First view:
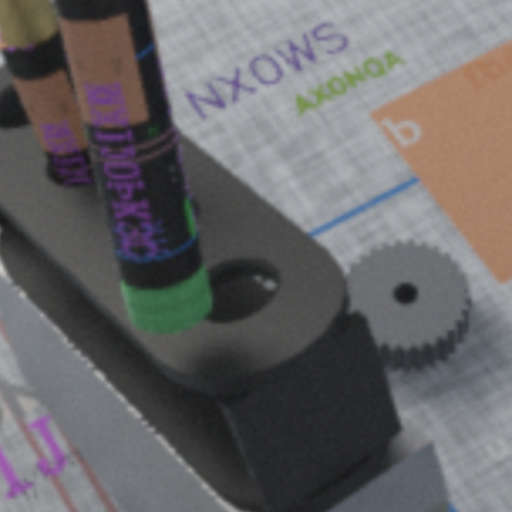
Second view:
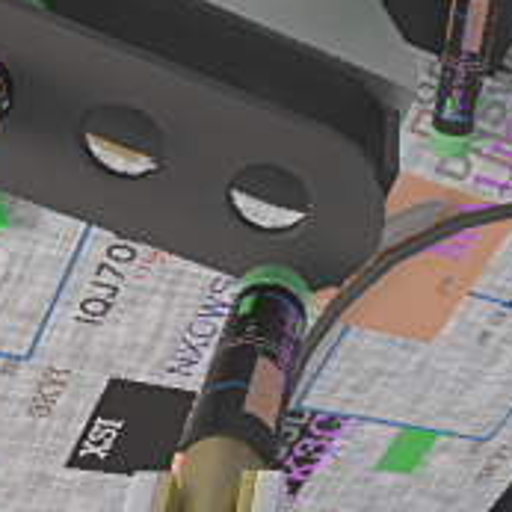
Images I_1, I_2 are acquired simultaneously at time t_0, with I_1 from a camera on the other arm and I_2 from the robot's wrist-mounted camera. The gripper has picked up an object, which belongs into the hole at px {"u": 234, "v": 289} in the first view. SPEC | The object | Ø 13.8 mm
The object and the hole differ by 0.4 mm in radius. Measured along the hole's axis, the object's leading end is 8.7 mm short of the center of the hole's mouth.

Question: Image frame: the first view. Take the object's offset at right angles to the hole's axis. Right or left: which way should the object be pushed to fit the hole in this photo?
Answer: It should be pushed to the right.

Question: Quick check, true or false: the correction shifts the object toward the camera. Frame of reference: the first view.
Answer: False

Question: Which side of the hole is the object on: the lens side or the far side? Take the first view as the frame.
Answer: the lens side

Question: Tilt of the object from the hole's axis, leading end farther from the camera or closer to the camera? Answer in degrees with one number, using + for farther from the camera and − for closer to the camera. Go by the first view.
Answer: -7.3

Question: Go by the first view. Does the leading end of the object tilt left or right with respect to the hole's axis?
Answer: Left

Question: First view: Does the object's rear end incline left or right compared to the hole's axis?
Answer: Right
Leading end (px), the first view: (171, 313)
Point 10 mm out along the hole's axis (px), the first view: (217, 246)
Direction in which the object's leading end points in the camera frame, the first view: [0.15, 0.82, 0.55]
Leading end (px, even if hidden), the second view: (273, 297)
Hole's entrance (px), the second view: (270, 202)
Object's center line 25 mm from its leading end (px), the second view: (257, 355)
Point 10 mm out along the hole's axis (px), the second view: (264, 230)
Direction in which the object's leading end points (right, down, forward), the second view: [-0.02, -0.43, 0.90]
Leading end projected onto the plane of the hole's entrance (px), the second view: (278, 272)
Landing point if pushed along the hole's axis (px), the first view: (187, 350)
